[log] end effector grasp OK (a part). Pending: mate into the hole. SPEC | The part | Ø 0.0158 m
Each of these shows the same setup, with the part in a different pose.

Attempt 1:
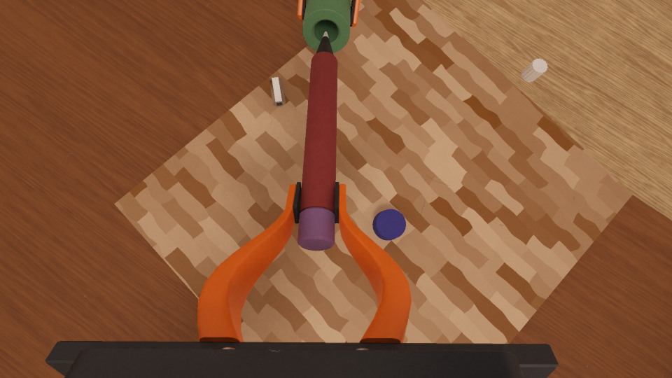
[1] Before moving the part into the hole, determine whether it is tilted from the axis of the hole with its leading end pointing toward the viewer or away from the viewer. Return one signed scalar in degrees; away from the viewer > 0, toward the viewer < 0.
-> -2
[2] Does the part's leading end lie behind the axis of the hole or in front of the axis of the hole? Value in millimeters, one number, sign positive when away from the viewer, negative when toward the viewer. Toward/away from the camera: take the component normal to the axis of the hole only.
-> -3
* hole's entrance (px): [326, 33]
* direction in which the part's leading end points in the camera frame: [0.01, -0.86, 0.51]

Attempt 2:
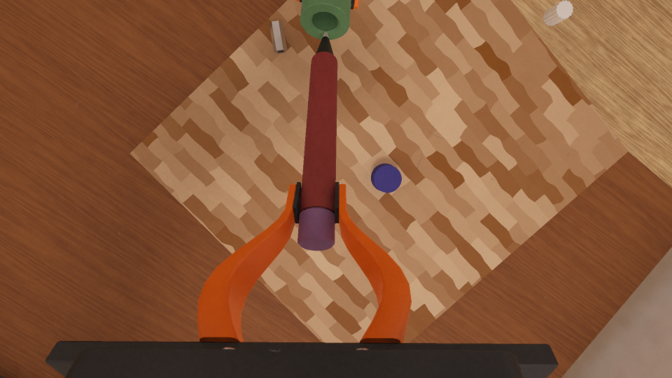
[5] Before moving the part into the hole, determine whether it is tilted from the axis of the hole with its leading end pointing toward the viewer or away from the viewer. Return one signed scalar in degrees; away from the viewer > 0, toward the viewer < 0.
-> 16
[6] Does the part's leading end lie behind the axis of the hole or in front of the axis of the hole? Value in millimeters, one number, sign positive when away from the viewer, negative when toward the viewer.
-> 5
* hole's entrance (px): [324, 23]
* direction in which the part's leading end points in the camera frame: [0.01, -0.86, 0.51]

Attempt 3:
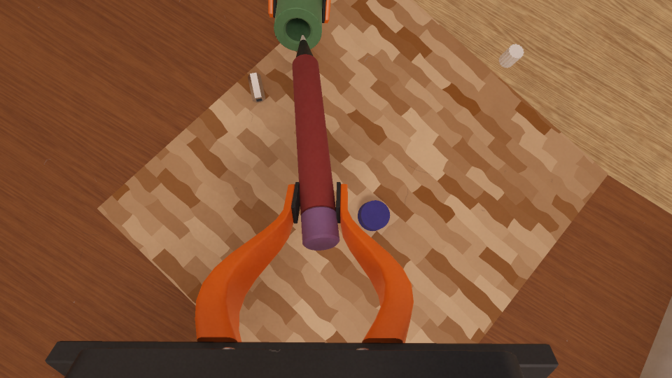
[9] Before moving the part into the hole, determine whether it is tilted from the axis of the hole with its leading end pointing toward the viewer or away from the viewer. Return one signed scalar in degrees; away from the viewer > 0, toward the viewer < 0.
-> 2
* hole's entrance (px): [298, 31]
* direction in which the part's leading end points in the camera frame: [-0.11, -0.85, 0.52]

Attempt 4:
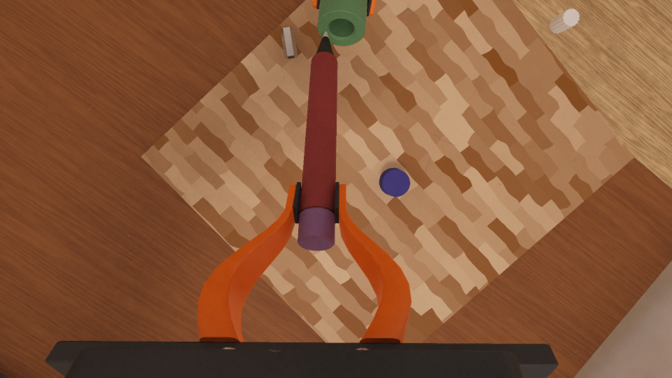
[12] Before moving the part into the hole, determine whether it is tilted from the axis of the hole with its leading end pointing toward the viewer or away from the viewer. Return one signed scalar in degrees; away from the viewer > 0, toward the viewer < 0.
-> 15
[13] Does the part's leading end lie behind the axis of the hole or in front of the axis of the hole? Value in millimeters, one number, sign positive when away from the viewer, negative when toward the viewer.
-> 1
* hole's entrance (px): [341, 29]
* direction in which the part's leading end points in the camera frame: [0.01, -0.86, 0.51]

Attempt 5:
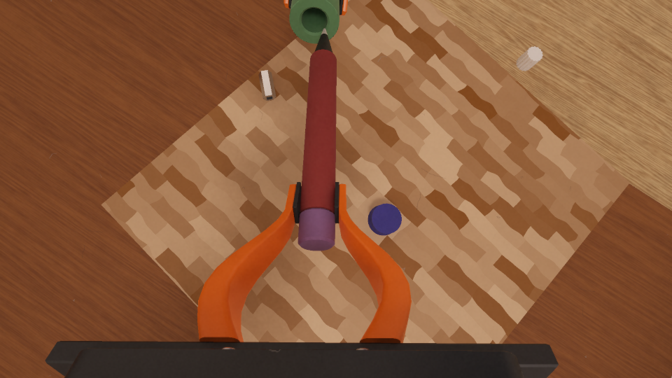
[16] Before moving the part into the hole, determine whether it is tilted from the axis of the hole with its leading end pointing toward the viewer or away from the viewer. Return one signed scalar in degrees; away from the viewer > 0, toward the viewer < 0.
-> -2
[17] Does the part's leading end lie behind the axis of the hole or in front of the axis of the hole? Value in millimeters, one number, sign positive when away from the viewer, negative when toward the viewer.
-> 4
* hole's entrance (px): [314, 21]
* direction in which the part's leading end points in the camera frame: [0.00, -0.87, 0.50]

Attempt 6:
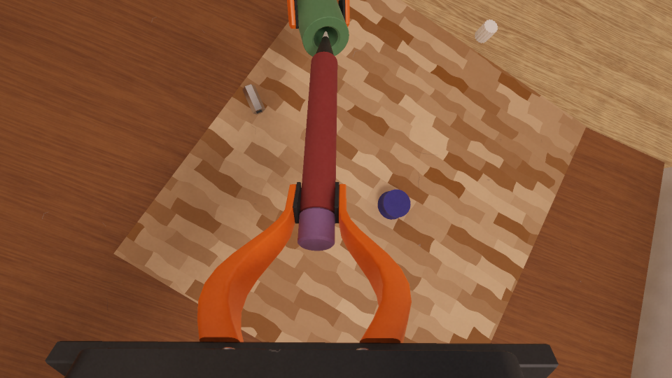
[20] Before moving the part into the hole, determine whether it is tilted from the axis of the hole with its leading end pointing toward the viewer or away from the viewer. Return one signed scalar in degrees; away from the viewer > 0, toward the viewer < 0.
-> 5
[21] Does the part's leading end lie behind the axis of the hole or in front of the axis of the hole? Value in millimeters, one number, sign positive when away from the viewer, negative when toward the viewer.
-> -5
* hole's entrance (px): [326, 39]
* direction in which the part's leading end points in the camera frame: [0.01, -0.86, 0.51]

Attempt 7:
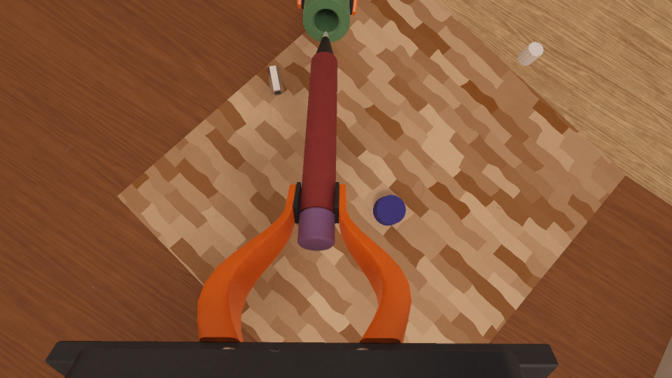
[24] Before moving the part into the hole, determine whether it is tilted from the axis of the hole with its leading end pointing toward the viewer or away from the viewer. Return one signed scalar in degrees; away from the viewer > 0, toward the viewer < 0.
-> 0
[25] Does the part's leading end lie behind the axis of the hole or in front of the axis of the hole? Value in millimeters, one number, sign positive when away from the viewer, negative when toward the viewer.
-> 0
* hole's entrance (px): [326, 22]
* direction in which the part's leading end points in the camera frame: [0.01, -0.86, 0.51]

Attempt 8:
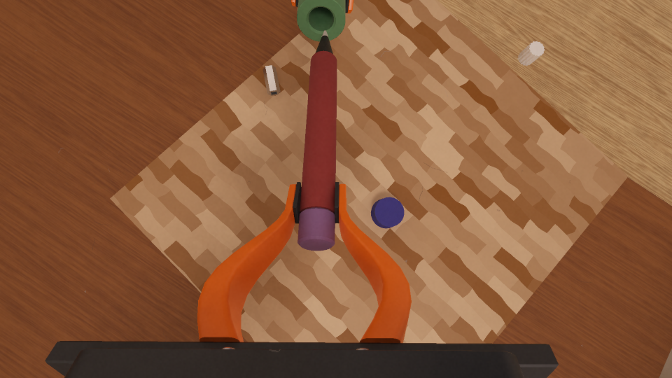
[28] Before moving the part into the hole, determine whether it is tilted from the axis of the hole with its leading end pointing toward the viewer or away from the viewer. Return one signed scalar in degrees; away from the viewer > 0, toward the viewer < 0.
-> 0
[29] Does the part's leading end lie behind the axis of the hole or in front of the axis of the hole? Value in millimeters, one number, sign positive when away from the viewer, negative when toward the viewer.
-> 4
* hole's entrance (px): [321, 20]
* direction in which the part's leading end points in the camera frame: [0.01, -0.86, 0.51]
